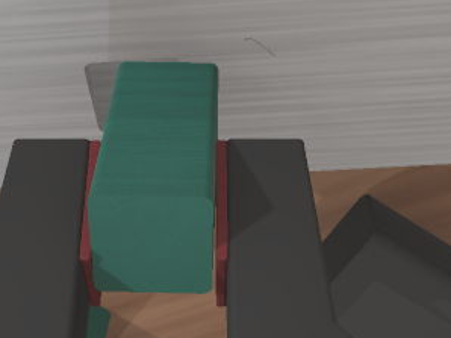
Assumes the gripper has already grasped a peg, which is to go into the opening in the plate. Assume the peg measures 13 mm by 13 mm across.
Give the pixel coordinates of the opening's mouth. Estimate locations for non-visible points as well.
(138, 96)
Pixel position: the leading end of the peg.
(169, 105)
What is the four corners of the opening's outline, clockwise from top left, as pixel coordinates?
(82, 63), (181, 57), (191, 127), (99, 133)
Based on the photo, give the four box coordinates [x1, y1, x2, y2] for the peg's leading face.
[118, 61, 218, 148]
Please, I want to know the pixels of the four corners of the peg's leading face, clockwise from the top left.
(118, 61), (218, 63), (217, 148), (122, 146)
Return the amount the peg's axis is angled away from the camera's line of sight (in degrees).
30
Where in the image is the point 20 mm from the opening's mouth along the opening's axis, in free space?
(128, 207)
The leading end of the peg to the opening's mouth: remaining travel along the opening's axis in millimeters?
4.5 mm
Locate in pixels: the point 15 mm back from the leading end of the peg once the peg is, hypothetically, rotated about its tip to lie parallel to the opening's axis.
(164, 190)
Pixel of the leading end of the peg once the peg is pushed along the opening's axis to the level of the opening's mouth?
(170, 82)
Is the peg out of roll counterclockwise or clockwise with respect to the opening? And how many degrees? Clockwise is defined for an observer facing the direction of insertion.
5° clockwise
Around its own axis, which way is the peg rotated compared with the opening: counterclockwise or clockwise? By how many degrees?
5° clockwise
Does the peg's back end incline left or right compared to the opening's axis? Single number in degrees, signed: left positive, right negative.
2
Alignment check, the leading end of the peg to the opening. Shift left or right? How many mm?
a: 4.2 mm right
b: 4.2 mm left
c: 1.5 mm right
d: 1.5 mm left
b
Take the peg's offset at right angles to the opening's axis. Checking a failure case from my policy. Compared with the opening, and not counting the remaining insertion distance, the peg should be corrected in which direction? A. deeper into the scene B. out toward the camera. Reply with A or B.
A
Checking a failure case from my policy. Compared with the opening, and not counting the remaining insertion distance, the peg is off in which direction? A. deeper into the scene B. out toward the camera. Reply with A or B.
B
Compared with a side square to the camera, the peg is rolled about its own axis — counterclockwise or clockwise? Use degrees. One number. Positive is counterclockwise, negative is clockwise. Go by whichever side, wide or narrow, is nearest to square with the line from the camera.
7
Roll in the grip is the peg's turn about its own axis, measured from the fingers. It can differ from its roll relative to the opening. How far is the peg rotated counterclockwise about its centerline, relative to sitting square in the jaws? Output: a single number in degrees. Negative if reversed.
0
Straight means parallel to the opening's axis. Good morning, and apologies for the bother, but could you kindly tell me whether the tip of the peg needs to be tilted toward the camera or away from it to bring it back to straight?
Toward
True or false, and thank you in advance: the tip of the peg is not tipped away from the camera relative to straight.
False
